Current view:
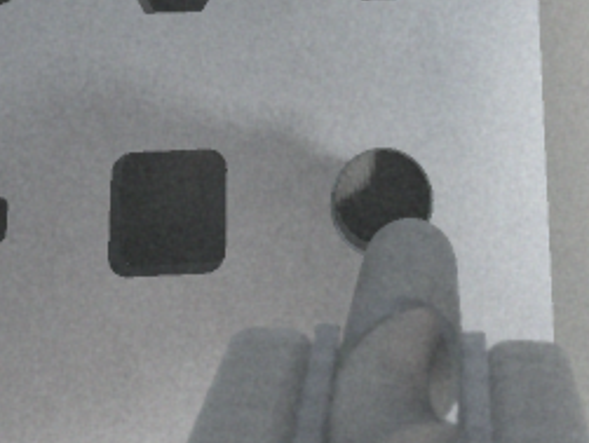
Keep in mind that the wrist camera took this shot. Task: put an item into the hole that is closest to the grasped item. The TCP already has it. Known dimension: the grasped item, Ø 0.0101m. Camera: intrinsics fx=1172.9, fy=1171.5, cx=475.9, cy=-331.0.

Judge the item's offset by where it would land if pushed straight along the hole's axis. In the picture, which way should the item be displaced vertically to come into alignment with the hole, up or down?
Up
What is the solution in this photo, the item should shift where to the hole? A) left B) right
A
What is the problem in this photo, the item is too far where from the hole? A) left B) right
B
